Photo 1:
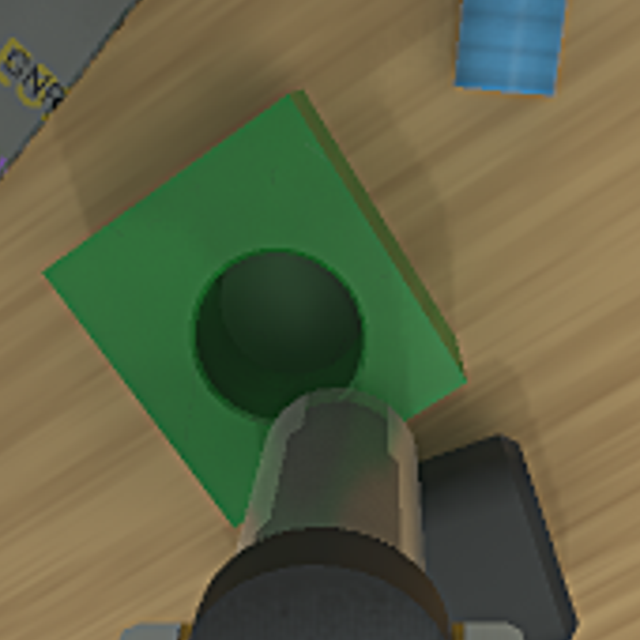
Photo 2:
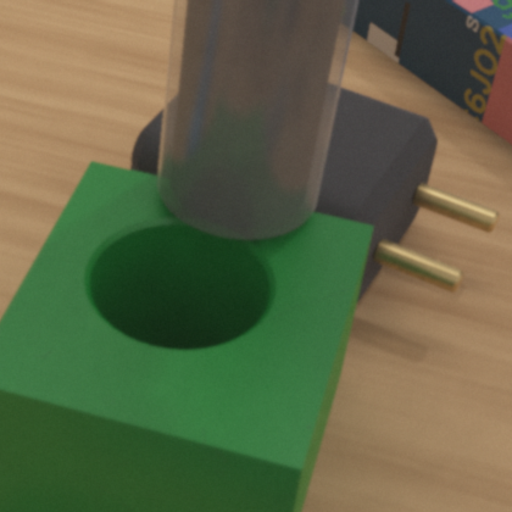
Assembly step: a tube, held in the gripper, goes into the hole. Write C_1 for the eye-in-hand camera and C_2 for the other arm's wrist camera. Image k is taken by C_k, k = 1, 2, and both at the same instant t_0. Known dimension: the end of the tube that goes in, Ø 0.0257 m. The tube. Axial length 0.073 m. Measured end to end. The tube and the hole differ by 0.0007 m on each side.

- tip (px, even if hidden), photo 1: (340, 460)
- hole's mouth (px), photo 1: (278, 340)
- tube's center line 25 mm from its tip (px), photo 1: (334, 519)
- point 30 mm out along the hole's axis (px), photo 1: (260, 387)
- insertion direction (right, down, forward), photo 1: [0.00, -0.43, 0.90]
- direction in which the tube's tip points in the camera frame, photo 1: [0.00, -0.46, 0.89]
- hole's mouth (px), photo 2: (180, 280)
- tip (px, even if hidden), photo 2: (236, 192)
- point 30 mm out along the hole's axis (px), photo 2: (192, 114)
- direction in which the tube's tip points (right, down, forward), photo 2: [-0.08, 0.70, 0.71]
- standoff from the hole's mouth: 1 mm
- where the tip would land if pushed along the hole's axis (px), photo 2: (236, 195)
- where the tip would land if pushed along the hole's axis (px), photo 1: (340, 459)
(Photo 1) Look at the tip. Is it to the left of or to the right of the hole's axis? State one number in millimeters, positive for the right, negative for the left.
14
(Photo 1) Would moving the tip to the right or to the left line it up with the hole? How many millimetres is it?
14 mm left
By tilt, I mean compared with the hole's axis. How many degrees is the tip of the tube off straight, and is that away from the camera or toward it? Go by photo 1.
2°, toward the camera
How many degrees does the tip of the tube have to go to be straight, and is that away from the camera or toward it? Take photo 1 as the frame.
2°, away from the camera
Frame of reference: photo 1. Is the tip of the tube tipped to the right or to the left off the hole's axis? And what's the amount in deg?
1 deg left
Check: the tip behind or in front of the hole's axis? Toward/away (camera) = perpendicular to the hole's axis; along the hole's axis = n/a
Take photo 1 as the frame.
behind
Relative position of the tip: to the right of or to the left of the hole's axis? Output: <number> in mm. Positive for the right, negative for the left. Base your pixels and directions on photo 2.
7
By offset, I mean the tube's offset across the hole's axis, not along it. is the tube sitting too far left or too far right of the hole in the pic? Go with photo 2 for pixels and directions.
too far right
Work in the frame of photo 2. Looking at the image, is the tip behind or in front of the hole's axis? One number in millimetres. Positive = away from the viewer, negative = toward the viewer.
21
